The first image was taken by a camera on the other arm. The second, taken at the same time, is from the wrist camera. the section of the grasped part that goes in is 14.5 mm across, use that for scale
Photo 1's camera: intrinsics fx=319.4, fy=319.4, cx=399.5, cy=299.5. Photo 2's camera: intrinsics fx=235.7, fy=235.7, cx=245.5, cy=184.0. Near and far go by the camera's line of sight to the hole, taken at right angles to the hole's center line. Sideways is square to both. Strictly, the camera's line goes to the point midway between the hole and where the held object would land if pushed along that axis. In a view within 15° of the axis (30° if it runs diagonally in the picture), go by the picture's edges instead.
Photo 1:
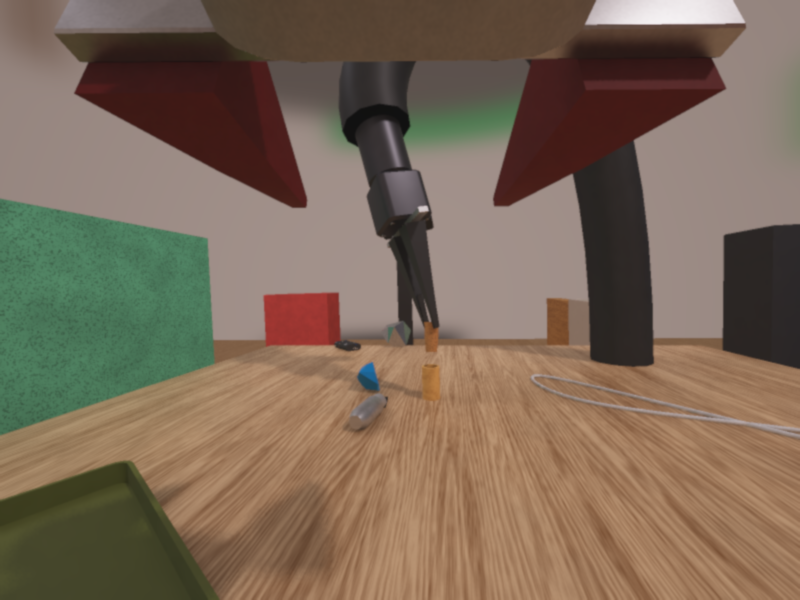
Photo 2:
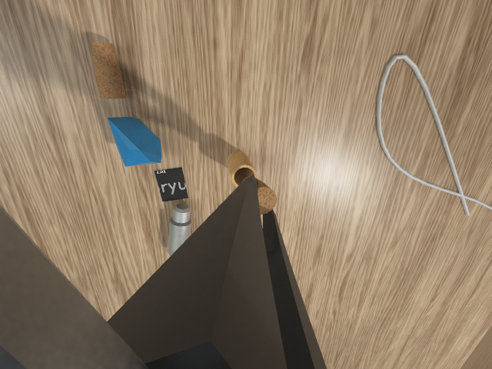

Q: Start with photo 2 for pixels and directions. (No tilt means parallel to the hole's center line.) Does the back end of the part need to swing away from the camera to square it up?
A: Yes
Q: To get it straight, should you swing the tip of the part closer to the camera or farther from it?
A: closer
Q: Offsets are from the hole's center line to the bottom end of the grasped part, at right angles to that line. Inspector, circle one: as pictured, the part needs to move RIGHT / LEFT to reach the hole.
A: Left
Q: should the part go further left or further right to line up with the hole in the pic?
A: further left
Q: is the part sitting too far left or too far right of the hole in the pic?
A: too far right
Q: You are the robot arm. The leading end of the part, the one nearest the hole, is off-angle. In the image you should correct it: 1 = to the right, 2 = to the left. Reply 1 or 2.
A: 1
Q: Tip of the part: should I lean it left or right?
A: Right.
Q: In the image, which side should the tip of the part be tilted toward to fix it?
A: Right
